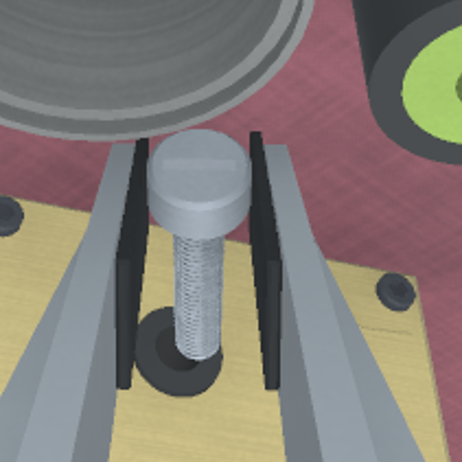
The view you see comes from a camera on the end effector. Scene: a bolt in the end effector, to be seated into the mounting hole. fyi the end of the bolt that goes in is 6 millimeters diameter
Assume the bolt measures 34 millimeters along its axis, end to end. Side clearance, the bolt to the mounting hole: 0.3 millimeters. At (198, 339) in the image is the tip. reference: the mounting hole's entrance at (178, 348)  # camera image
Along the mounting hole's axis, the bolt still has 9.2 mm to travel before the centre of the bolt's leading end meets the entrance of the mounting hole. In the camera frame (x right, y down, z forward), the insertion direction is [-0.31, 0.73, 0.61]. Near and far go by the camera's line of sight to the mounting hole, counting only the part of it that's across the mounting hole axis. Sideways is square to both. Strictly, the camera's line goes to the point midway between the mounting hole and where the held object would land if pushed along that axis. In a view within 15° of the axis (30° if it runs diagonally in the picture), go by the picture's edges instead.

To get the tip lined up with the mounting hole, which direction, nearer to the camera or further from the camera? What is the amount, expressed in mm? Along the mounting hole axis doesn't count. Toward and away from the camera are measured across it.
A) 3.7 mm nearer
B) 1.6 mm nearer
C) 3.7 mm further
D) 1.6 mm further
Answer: C

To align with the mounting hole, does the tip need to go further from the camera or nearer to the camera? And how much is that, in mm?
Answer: 3.7 mm further

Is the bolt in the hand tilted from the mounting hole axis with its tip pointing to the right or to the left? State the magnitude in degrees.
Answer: 16° right

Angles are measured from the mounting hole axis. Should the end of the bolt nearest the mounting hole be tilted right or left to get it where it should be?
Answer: left
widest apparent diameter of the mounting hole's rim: 50 px
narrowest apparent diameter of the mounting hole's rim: 42 px
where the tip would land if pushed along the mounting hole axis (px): (176, 375)
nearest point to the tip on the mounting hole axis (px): (199, 312)
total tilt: 18°
